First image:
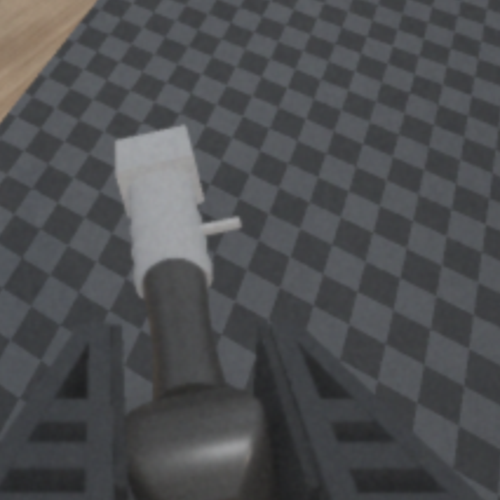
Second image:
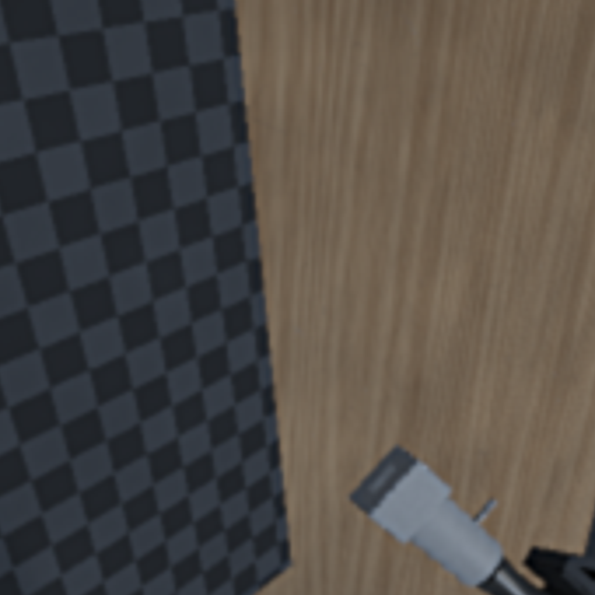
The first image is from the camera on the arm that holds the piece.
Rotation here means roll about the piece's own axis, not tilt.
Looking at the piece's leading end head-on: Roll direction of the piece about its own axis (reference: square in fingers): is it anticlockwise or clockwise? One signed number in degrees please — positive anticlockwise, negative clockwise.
-14

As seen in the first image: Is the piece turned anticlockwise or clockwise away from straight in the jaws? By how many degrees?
anticlockwise, 14°

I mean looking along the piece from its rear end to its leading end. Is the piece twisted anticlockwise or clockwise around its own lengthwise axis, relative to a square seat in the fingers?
anticlockwise

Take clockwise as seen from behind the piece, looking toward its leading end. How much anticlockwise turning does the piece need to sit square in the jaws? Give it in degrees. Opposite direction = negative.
-14
